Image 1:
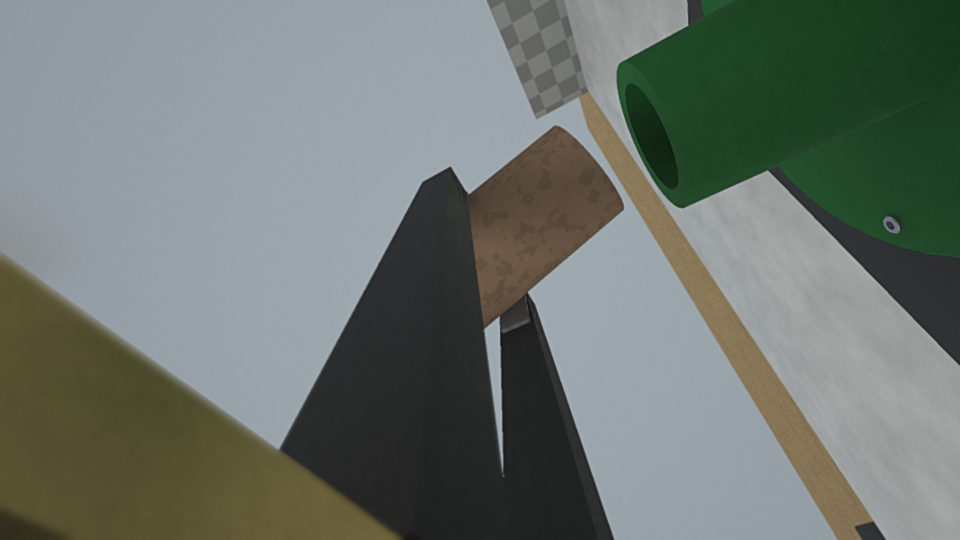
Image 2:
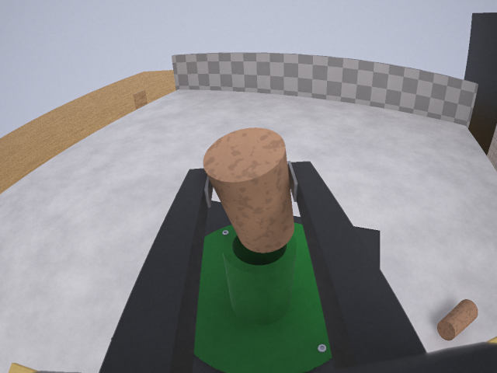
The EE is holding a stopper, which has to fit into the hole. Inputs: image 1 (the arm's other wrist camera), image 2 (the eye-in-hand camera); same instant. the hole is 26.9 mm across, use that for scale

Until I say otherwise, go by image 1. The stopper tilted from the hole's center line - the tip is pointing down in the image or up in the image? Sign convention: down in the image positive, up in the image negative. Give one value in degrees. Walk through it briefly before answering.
Tip at (587, 169)
30 mm back along its center line: (487, 251)
If it were straight, that would be at (473, 225)
The difference has a component of 29.5 px down in the image
At about 4.12 px/mm, that's 29.5 / 4.12 = 7.2 mm
Its back end leans asin(7.2 / 30) = 14° that way, so its tip points up in the image
Final answer: -14
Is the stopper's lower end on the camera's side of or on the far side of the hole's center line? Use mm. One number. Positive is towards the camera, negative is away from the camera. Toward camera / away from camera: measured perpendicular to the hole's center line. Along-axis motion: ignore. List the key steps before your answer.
Image 1: tip at (587, 169), hole at (650, 137)
Image 2: tip at (266, 228), hole at (259, 244)
Let g be the gap along the axis, d the offset away from image 1's camera, and s the offset downward in image 1
s ≈ 0.0 mm
In image 1 it looks 14.4 mm out along the axis: 0.97 g + 0.23 d = 14.4
In image 2 it looks 7.0 mm out along the axis: 0.7 g + 0.64 d - 0.32 s = 7.0
Solving: g = 16.5 mm, d = -7.2 mm
Final answer: 7.2
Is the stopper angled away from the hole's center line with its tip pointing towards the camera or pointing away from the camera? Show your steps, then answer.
If it were straight, the stopper would be seen about 85° from end-on
It's seen about 80° from end-on
Its back end leans 85 - 80 = 5° towards the camera, so its tip points away from the camera
Final answer: Away
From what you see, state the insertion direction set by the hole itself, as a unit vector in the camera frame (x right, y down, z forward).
[0.88, -0.41, -0.22]
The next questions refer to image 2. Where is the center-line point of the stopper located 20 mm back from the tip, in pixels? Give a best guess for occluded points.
(257, 198)
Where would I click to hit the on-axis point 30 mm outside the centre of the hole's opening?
(258, 195)
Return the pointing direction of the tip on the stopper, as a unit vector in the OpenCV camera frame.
[0.22, 0.69, 0.69]
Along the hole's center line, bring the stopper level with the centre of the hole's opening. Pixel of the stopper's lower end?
(266, 253)
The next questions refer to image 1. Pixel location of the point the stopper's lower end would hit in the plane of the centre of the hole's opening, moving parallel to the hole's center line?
(657, 134)
